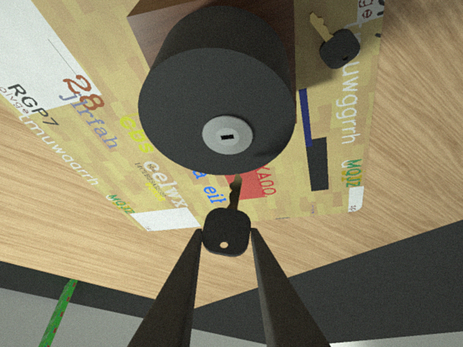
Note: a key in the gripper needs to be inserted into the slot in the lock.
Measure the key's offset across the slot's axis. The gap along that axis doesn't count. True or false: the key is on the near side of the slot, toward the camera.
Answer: False
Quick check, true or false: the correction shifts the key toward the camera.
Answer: True
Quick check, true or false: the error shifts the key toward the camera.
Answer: False
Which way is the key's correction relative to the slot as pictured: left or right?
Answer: Left
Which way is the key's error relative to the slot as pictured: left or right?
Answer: Right
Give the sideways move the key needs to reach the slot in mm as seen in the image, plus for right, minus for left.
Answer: -7.0 mm
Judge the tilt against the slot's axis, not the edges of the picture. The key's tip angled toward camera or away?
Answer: toward
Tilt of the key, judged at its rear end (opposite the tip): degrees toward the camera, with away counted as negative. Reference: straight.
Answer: -8°
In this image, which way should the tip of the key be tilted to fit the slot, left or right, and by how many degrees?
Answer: Left, 6 degrees
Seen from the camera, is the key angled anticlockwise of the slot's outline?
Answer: No
